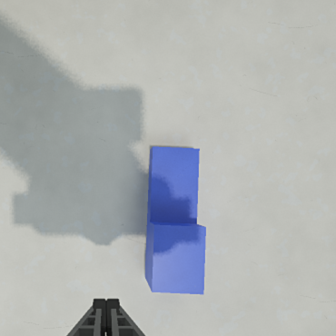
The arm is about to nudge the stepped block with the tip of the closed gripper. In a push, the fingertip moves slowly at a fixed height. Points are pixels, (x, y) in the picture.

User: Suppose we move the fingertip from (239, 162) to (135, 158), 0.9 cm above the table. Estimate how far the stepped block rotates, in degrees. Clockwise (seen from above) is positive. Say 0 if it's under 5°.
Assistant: -41

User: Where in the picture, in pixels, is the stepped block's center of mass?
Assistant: (172, 229)

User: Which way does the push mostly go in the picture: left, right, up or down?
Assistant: left
